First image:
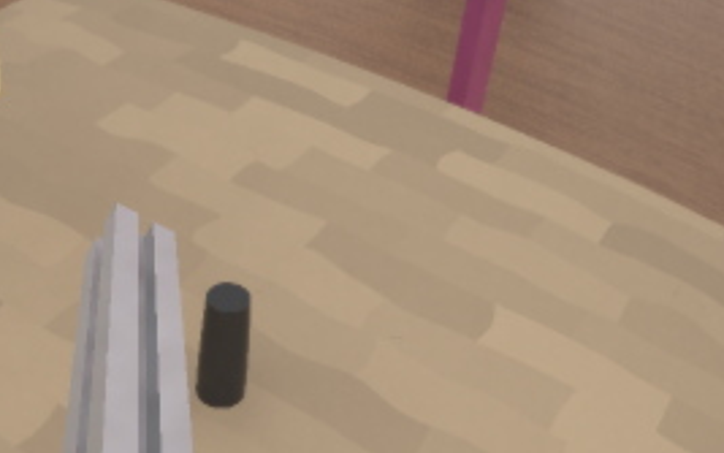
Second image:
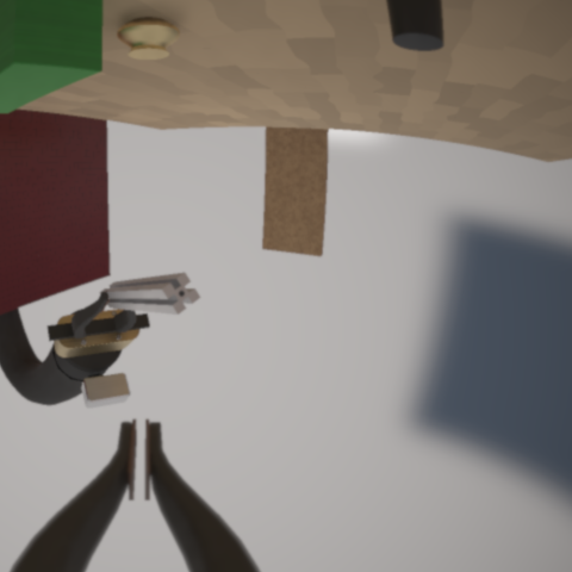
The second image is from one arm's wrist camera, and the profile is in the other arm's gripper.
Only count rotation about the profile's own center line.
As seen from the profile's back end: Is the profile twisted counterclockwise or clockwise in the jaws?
Clockwise
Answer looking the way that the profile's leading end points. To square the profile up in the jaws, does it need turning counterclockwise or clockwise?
Counterclockwise
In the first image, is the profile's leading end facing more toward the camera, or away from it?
Away
